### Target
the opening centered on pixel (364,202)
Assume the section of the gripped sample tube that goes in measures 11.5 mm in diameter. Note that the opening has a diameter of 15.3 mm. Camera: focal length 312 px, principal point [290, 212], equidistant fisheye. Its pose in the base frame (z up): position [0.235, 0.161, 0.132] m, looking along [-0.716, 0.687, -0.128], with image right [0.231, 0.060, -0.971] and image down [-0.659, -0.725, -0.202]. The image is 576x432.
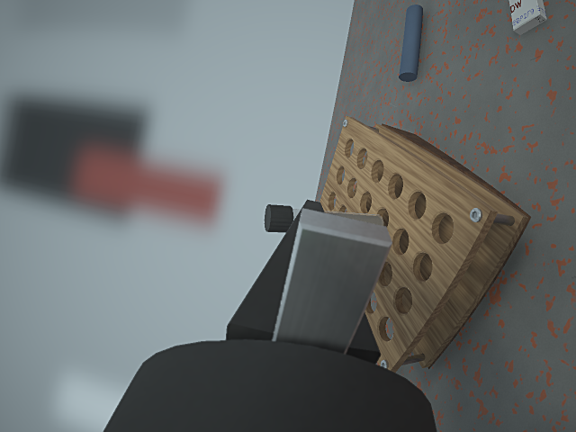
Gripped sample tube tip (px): [379, 224]
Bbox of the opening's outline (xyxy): [359, 191, 370, 213]
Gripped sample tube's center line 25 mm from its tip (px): [342, 222]
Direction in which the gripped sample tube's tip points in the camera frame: [0.95, 0.06, 0.30]
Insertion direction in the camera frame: [0.94, 0.10, 0.32]
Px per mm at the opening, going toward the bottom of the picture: 1.5
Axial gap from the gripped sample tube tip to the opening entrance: 5.5 mm
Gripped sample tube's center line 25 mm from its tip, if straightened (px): [343, 220]
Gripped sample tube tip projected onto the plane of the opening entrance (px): [386, 225]

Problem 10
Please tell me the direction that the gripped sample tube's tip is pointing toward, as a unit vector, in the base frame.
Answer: [-0.03, 0.22, -0.98]

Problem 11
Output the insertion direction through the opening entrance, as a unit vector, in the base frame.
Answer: [-0.07, 0.20, -0.98]

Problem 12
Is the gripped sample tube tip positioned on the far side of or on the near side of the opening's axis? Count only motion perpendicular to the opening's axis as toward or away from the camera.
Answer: Near side

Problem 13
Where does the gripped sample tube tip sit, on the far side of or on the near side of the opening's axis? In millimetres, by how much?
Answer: 27.9 mm to the near side

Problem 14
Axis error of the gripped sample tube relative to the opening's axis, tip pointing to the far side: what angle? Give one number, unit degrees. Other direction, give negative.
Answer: -1

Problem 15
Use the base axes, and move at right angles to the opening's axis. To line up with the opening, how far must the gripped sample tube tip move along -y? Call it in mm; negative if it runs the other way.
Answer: -27.9
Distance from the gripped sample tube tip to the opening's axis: 30.7 mm
